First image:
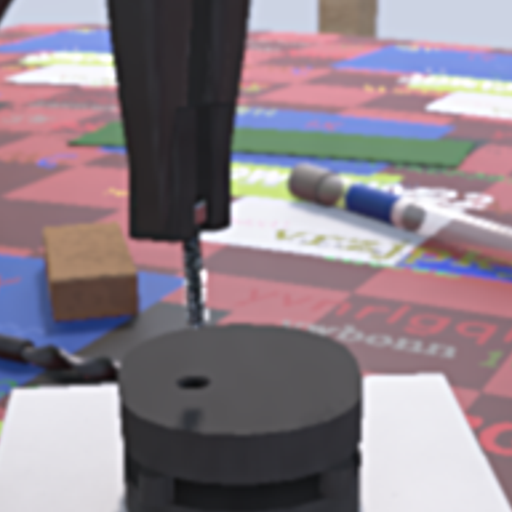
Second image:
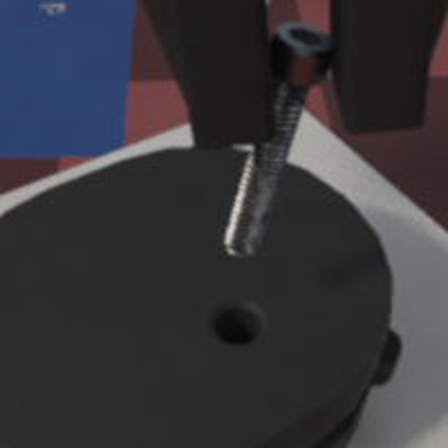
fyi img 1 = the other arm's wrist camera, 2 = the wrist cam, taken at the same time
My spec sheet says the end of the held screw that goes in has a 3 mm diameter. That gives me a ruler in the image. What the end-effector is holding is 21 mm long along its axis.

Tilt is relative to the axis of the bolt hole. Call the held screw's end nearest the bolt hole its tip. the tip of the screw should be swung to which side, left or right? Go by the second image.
right
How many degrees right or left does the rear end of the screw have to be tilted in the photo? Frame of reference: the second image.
11° left.
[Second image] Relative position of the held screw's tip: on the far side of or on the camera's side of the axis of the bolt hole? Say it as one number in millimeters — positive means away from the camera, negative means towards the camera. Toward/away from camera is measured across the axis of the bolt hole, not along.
0.9
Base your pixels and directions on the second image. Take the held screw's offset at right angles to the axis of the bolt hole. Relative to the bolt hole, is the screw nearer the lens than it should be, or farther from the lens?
Farther
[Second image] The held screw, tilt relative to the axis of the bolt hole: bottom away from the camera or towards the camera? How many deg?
5° towards
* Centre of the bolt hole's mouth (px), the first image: (193, 382)
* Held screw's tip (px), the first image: (197, 323)
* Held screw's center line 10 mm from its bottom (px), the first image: (193, 265)
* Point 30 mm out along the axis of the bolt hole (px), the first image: (188, 191)
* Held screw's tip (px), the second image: (240, 246)
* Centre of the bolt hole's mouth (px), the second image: (238, 322)
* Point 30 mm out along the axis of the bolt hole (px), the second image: (251, 52)
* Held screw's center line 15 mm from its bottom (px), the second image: (285, 101)
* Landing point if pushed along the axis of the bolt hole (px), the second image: (237, 314)
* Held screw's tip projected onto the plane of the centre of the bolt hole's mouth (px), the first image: (198, 383)
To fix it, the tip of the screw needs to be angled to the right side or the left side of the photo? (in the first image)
It needs to be angled to the left side.
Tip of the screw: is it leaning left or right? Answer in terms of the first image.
Right.
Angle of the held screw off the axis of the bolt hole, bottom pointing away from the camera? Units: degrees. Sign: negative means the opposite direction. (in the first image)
12
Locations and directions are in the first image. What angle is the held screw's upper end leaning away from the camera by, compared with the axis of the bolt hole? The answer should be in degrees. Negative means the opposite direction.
-12
